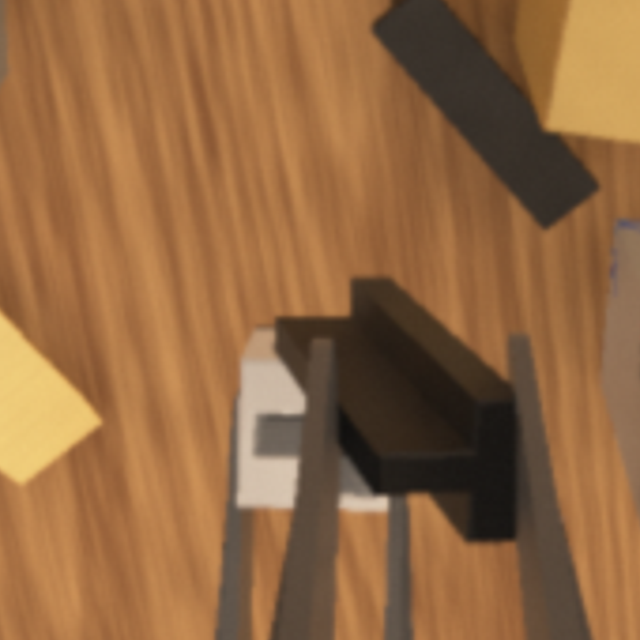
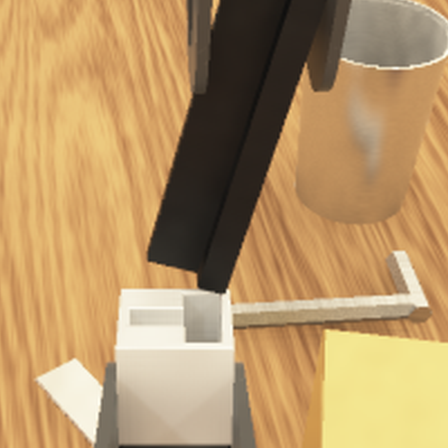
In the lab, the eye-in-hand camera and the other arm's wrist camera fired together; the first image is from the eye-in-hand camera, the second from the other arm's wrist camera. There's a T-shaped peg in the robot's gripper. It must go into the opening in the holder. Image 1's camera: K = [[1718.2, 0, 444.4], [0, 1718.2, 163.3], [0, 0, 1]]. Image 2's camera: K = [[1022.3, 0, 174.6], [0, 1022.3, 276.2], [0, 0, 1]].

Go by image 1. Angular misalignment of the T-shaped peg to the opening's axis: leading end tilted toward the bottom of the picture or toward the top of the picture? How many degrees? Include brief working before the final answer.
Leading end at (330, 332)
50 mm back along its center line: (430, 450)
If it were straight, that would be at (306, 428)
The difference has a component of 27.0 px toward the bottom of the picture
At about 9.56 px/mm, that's 27.0 / 9.56 = 2.8 mm
Its tail end leans asin(2.8 / 50) = 3° that way, so its leading end points toward the top of the picture
Final answer: up, 3°
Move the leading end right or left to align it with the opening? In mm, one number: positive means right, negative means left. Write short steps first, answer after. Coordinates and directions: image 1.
Leading end at (330, 332), opening at (314, 435)
Gap along the axis ≈ 2.3 mm
Pushed straight in, it lands at (331, 329)
Its miss has a component of 18.1 px right
Scale that way ≈ 7.56 px/mm
Offset = 18.1 / 7.56 = 2.4 mm
Final answer: -2.4
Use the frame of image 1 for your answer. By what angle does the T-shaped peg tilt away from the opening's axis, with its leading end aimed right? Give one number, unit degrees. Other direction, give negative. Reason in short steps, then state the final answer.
Leading end at (330, 332)
50 mm back along its center line: (430, 450)
If it were straight, that would be at (306, 428)
The difference has a component of 123.7 px right
At about 9.77 px/mm, that's 123.7 / 9.77 = 12.7 mm
Its tail end leans asin(12.7 / 50) = 15° that way, so its leading end points left
Final answer: -15
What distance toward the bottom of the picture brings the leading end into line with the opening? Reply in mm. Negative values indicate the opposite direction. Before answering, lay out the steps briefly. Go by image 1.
Leading end at (330, 332), opening at (314, 435)
Gap along the axis ≈ 2.3 mm
Pushed straight in, it lands at (331, 329)
Its miss has a component of 106.3 px toward the top of the picture
Scale that way ≈ 7.42 px/mm
Offset = 106.3 / 7.42 = 14.3 mm
Final answer: 14.3
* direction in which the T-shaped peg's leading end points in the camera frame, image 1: [-0.27, -0.15, 0.95]
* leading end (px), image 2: (185, 265)
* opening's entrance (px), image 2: (175, 316)
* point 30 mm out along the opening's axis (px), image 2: (175, 157)
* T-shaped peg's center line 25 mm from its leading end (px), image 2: (222, 147)
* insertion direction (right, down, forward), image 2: [0.00, 0.87, 0.49]
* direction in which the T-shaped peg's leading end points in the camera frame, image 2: [-0.25, 0.82, 0.52]
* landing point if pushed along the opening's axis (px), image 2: (185, 276)
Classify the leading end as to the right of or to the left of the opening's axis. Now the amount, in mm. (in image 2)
right, 1.9 mm
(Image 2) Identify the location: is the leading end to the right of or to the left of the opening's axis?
right
